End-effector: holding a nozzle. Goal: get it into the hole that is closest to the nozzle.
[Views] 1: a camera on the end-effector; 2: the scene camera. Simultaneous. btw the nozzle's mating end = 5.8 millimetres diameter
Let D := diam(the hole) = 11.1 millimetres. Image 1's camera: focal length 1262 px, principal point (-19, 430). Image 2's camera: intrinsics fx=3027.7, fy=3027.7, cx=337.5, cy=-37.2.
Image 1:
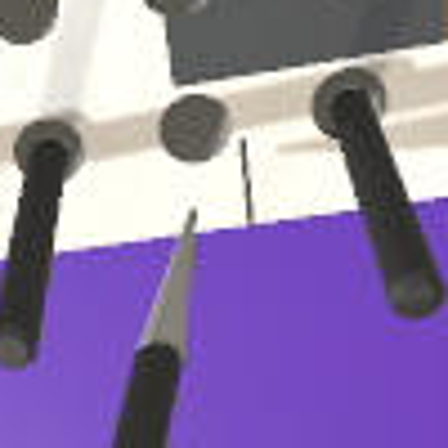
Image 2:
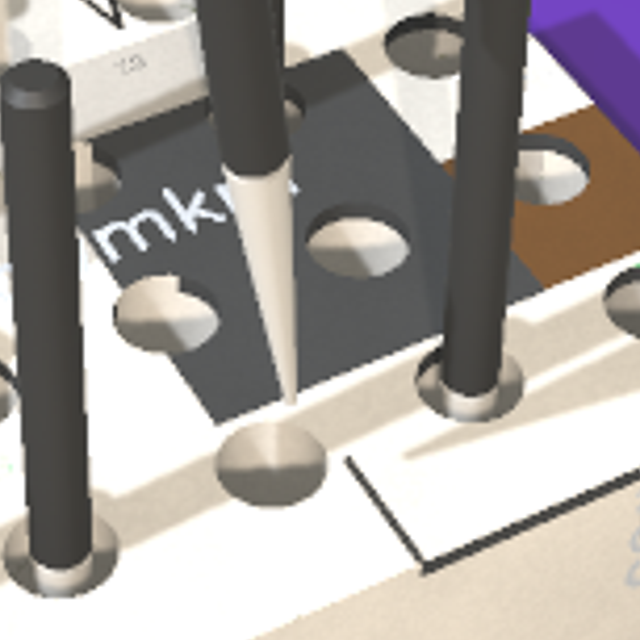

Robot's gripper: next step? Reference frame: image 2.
Tilt the nozzle's tail end 5° right and 8° to the far side, pivoting on its leading end. Move the nozzle 6.0 mm to the far side. Then guide it straight in.
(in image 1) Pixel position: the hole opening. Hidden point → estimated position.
(195, 129)
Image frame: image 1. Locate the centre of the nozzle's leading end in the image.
(193, 211)
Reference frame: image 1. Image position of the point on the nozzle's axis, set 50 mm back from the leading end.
(142, 426)
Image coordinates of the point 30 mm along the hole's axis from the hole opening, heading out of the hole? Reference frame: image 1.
(200, 211)
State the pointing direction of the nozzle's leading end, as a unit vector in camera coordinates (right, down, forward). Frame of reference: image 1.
[0.24, -0.63, 0.74]
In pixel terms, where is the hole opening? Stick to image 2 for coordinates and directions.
(271, 464)
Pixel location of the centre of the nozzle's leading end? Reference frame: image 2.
(291, 400)
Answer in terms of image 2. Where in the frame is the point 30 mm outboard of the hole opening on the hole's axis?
(274, 248)
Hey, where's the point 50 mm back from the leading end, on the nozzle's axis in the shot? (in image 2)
(240, 51)
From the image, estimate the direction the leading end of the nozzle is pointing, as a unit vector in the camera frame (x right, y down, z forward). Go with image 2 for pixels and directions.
[0.07, 0.67, 0.74]
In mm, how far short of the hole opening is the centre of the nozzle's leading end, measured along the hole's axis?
16.1 mm
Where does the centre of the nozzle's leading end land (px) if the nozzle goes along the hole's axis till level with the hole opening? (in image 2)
(289, 512)
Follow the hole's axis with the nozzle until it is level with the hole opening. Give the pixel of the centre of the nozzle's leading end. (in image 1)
(190, 167)
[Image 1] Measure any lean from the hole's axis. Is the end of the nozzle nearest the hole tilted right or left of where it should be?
right
